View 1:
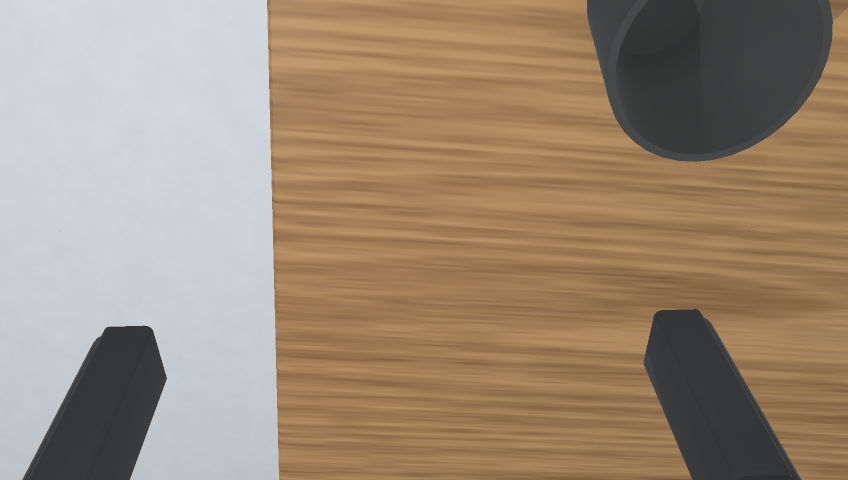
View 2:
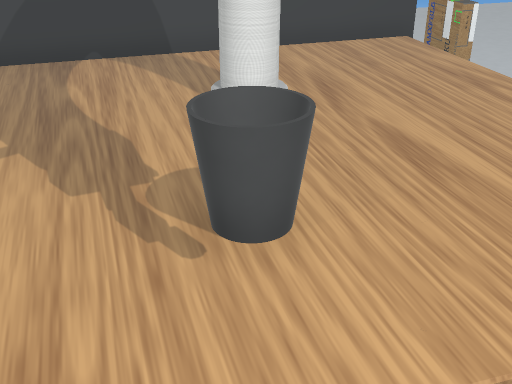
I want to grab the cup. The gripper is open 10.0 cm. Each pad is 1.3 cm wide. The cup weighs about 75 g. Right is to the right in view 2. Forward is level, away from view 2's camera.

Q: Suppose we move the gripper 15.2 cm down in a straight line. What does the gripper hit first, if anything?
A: Nothing
